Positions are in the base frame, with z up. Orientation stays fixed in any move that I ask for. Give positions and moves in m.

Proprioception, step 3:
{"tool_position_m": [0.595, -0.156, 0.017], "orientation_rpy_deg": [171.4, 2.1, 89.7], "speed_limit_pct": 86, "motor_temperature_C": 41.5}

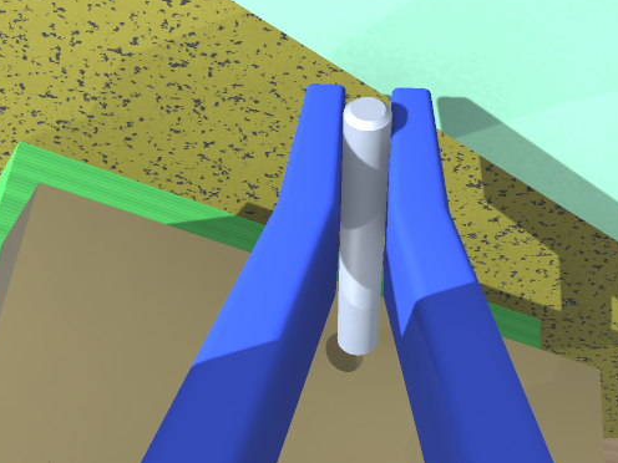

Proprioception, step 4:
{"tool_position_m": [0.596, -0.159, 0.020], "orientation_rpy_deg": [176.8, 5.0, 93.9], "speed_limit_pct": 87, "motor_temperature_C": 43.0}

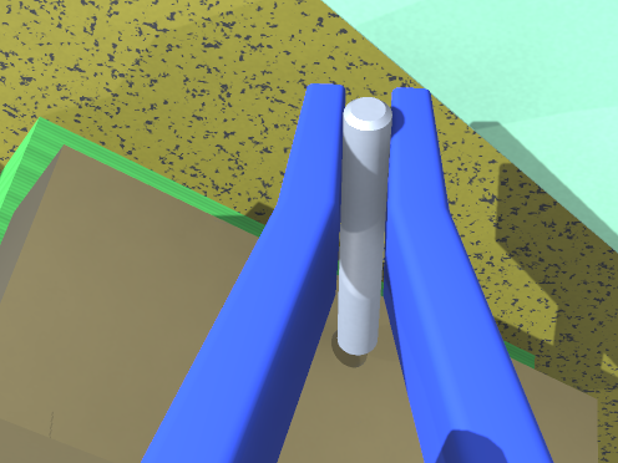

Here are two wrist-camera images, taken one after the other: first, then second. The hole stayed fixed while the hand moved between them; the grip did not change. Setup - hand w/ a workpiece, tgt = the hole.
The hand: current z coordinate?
0.020
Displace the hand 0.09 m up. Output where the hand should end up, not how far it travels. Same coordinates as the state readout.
[0.596, -0.159, 0.110]
